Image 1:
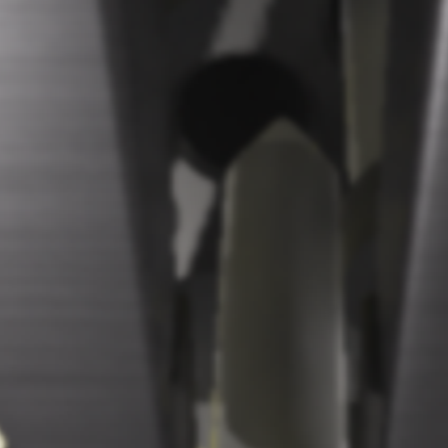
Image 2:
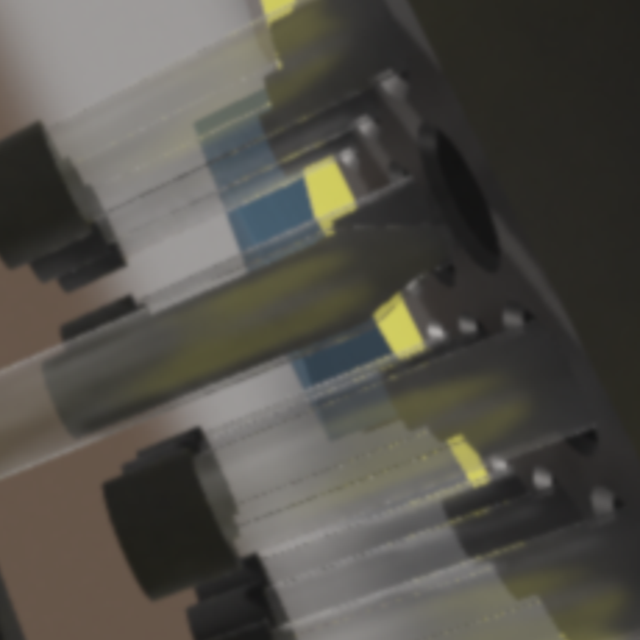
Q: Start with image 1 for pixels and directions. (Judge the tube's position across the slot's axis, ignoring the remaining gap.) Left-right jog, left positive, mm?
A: 5 mm
